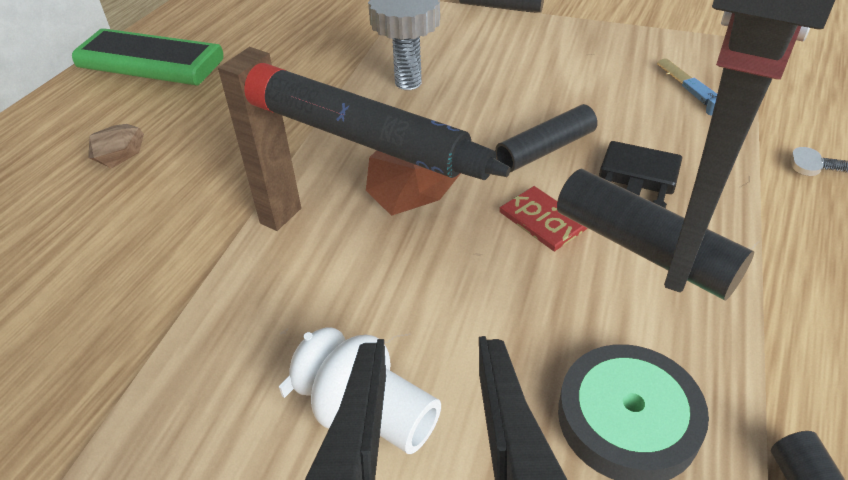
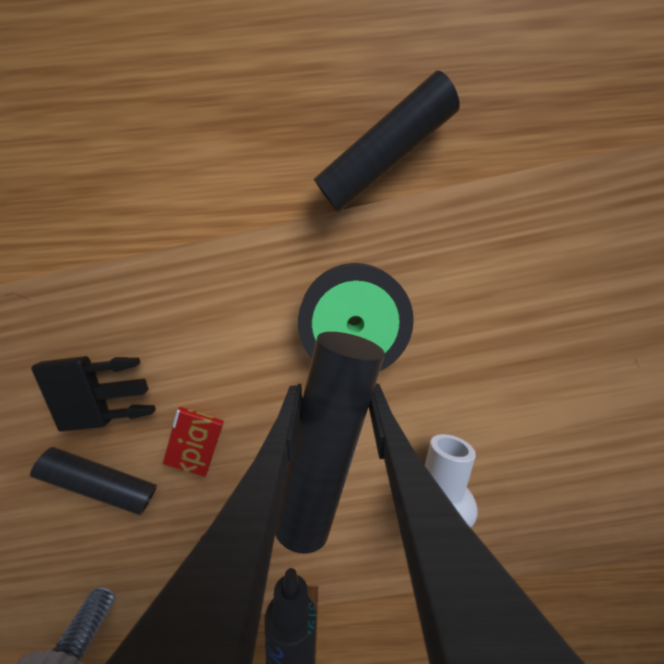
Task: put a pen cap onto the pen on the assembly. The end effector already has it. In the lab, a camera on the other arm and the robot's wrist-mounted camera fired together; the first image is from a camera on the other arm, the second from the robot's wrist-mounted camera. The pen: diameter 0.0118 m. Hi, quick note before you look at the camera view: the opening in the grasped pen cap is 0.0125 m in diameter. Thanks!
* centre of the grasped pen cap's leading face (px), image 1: (570, 191)
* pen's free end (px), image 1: (508, 172)
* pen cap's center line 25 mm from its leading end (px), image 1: (641, 226)
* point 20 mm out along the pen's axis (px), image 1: (563, 191)
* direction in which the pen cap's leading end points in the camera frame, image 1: [-0.74, -0.46, 0.50]
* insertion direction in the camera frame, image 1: [-0.85, -0.35, 0.39]
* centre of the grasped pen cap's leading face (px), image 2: (301, 527)
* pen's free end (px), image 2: (290, 573)
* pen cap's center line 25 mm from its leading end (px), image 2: (321, 453)
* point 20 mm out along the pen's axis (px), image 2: (291, 523)
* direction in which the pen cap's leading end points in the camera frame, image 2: [-0.23, 0.92, 0.31]
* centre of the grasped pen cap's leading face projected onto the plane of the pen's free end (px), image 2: (300, 588)
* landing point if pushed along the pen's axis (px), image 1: (504, 167)

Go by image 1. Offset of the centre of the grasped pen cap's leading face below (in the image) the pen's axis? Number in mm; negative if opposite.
-1.0

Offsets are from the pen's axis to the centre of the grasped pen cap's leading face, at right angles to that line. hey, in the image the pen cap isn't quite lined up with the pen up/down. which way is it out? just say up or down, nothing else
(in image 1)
up

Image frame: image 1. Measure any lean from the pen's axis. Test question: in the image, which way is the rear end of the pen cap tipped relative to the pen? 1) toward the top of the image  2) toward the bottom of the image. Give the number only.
2

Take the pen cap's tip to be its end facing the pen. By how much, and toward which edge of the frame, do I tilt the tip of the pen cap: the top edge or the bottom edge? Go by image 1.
7° toward the bottom edge

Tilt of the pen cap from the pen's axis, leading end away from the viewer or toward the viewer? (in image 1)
away

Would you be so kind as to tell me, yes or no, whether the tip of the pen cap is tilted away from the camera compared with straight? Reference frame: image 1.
Yes

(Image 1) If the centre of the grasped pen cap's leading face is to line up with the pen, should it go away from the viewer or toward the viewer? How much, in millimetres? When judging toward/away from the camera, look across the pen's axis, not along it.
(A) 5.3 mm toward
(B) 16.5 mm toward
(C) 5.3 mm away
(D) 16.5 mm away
C

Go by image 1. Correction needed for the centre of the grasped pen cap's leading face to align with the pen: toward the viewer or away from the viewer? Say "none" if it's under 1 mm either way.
away
